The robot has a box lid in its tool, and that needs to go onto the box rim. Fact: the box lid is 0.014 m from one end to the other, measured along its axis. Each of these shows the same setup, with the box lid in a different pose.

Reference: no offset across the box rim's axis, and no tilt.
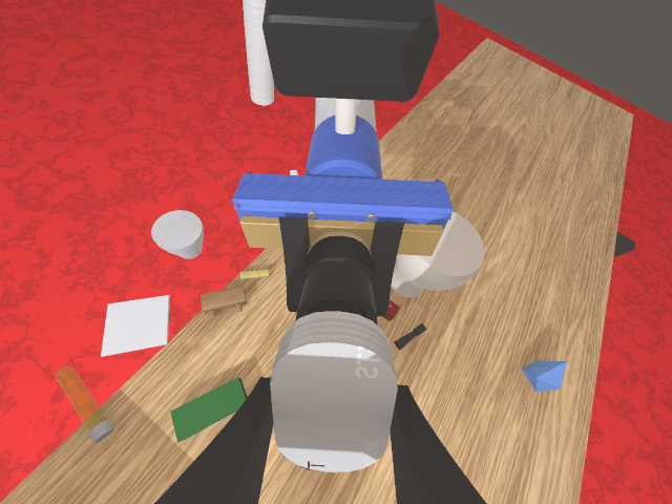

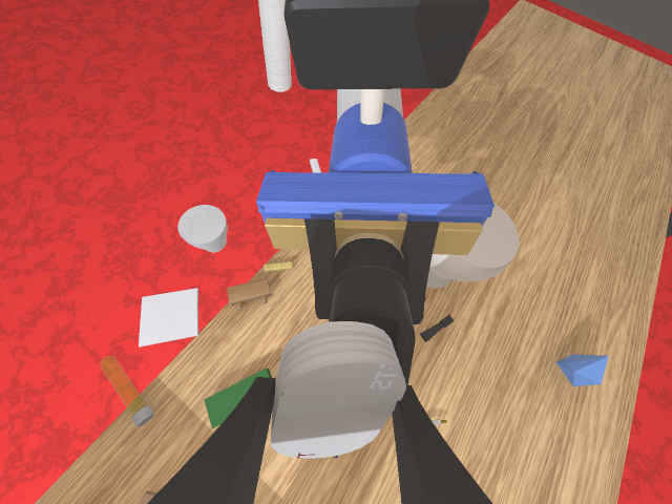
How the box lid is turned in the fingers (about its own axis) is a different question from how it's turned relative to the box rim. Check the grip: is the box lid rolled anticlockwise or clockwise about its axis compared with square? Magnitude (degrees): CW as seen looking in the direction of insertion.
clockwise, 11 deg
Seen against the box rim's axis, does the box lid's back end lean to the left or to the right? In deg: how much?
right, 13 deg
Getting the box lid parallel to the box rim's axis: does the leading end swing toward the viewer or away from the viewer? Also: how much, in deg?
away, 7 deg
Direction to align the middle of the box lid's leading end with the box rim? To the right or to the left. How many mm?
right, 14 mm
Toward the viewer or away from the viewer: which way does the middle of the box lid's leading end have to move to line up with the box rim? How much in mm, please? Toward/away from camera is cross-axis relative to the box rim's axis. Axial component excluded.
away, 2 mm
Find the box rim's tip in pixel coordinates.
(368, 363)
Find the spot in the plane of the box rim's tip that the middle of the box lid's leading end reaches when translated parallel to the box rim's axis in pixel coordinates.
(332, 356)

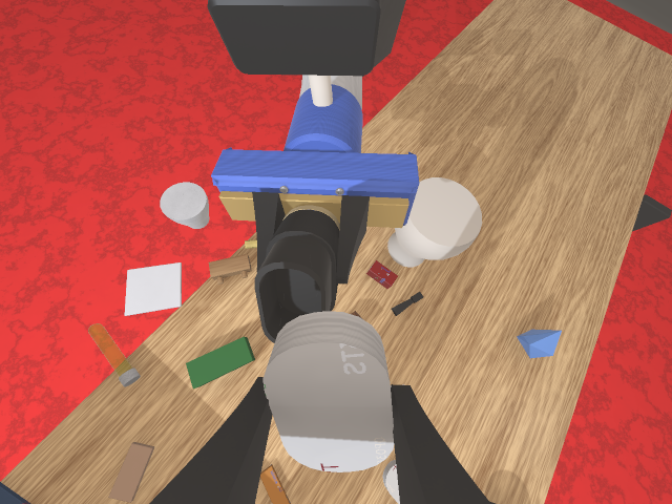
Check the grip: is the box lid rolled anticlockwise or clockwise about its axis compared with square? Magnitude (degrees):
anticlockwise, 10 deg
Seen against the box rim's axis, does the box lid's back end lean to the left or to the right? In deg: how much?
right, 2 deg
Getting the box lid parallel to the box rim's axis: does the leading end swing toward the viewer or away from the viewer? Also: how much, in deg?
toward, 7 deg
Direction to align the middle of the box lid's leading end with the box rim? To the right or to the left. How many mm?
left, 23 mm
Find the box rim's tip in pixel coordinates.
(291, 311)
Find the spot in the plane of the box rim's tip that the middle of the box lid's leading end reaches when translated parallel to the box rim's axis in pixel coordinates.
(340, 314)

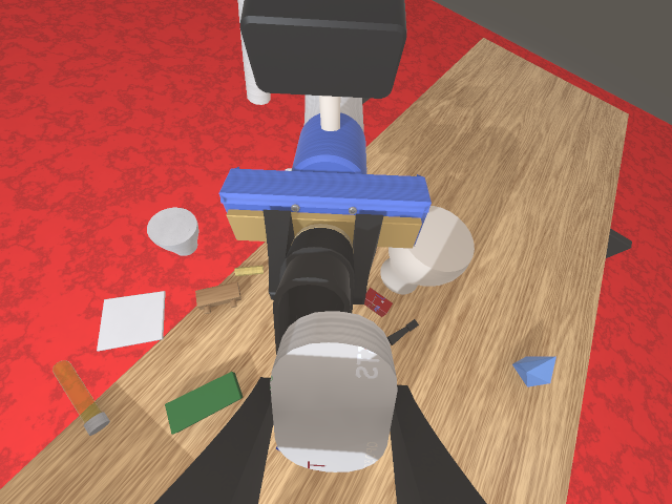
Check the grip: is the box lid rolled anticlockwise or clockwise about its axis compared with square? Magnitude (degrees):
0 deg
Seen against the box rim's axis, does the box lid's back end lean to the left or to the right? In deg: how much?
0 deg
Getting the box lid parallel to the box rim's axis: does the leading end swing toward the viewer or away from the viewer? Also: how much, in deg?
0 deg
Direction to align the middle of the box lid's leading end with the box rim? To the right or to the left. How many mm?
left, 11 mm
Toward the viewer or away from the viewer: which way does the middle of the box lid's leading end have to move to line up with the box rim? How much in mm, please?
toward, 1 mm
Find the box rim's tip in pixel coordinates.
(311, 332)
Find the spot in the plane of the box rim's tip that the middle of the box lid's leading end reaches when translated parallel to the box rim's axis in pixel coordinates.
(335, 336)

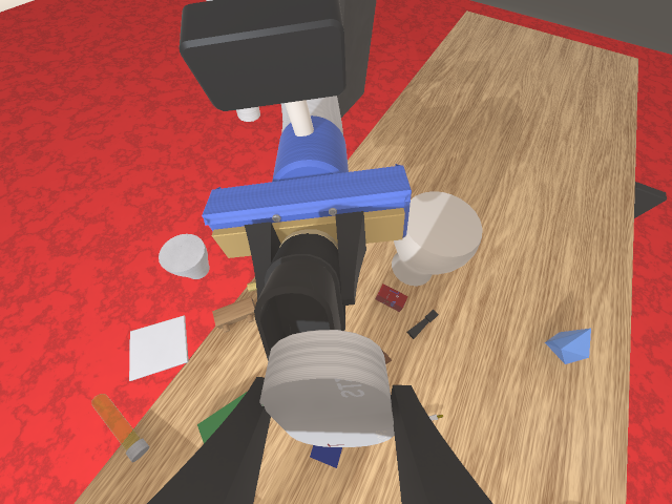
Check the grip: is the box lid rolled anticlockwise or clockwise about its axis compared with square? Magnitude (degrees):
anticlockwise, 13 deg
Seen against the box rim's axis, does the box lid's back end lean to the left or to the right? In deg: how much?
right, 3 deg
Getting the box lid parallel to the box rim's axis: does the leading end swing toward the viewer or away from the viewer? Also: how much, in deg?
away, 16 deg
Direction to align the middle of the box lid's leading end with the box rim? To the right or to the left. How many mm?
left, 16 mm
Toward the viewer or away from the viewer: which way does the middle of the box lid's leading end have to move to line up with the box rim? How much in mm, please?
away, 4 mm
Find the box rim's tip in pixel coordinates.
(298, 340)
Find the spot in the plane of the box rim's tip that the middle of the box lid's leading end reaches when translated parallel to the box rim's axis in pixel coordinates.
(336, 338)

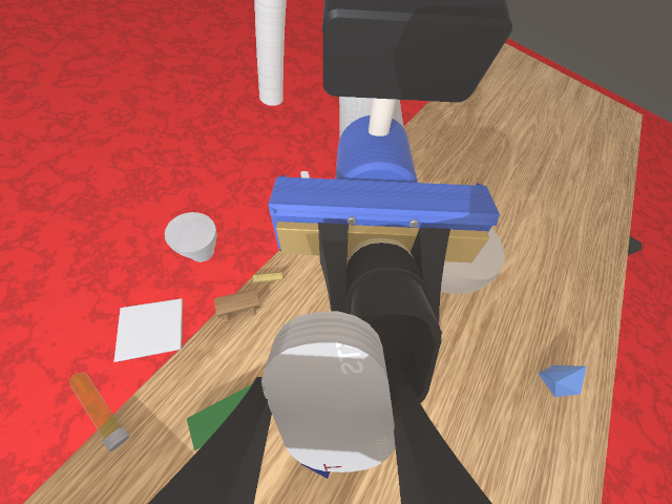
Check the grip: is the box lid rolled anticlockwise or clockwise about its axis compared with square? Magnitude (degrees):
anticlockwise, 12 deg
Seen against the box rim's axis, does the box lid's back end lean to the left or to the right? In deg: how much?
0 deg
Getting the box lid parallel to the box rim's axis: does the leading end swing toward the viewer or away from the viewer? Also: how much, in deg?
0 deg
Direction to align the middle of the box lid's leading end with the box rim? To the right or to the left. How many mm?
right, 22 mm
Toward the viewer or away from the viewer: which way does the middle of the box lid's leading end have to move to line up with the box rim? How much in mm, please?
away, 3 mm
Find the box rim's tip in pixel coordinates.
(392, 365)
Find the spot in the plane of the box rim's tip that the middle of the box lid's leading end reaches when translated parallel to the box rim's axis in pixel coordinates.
(334, 362)

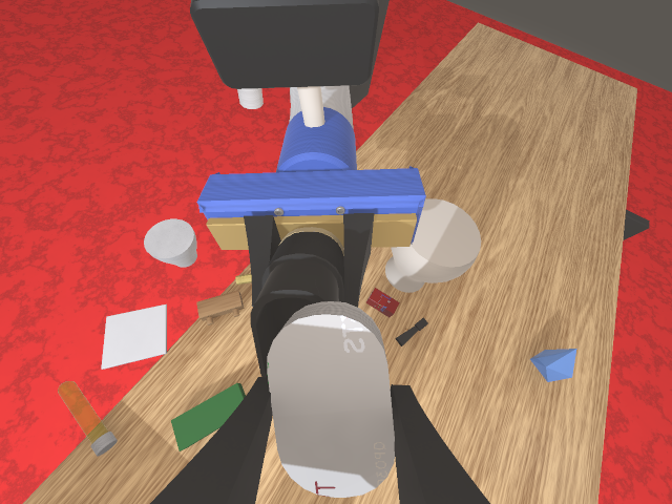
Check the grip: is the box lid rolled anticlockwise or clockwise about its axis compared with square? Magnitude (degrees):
anticlockwise, 9 deg
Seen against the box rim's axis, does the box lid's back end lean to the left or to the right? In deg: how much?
left, 5 deg
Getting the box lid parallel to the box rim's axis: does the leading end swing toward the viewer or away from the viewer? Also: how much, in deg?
toward, 18 deg
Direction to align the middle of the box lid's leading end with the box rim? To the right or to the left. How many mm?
left, 16 mm
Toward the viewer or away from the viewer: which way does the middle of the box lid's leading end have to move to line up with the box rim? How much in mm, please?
toward, 3 mm
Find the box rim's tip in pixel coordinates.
(296, 349)
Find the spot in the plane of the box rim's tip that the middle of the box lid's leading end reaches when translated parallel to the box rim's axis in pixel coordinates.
(335, 361)

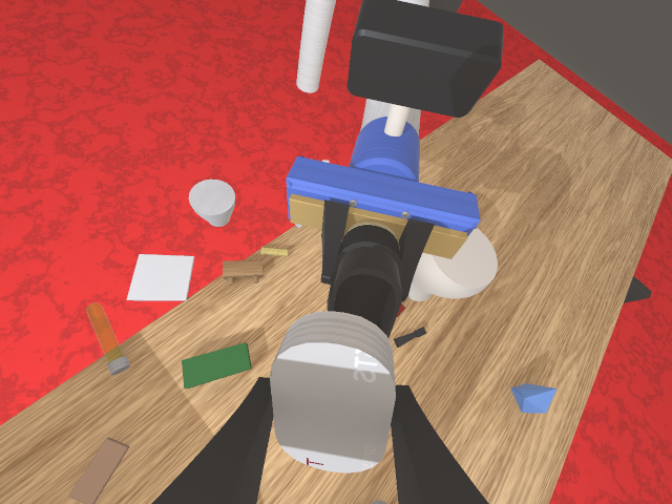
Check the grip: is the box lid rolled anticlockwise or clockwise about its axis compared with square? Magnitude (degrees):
0 deg
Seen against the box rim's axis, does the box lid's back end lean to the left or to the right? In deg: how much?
0 deg
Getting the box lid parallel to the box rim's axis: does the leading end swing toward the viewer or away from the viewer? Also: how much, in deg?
0 deg
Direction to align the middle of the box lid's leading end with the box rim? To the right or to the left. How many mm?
right, 7 mm
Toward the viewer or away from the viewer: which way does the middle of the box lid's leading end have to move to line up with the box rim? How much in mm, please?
away, 1 mm
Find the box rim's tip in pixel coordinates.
(360, 317)
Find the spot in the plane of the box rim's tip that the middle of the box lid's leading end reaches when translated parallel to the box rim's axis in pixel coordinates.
(346, 314)
